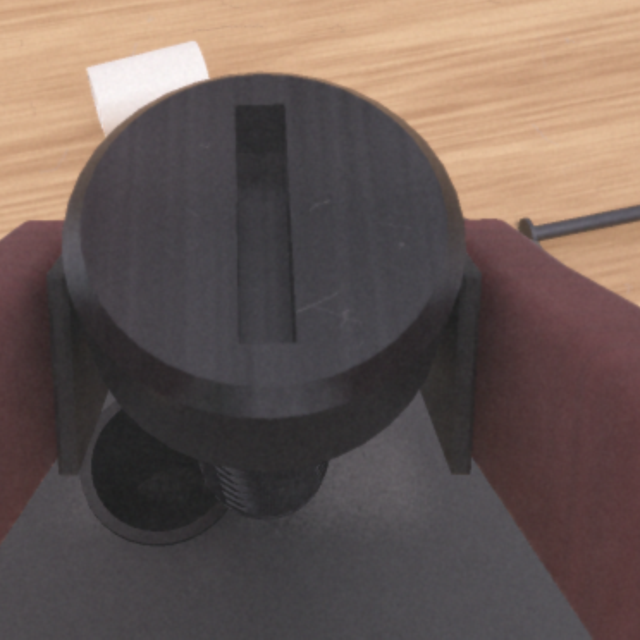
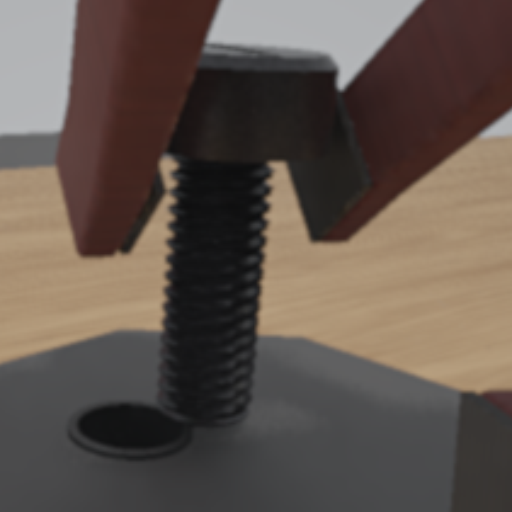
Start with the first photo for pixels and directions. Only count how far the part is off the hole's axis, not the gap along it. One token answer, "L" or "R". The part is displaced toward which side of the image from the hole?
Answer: R
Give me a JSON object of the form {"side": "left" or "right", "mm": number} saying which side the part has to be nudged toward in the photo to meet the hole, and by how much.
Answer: {"side": "left", "mm": 15.7}
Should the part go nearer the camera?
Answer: No
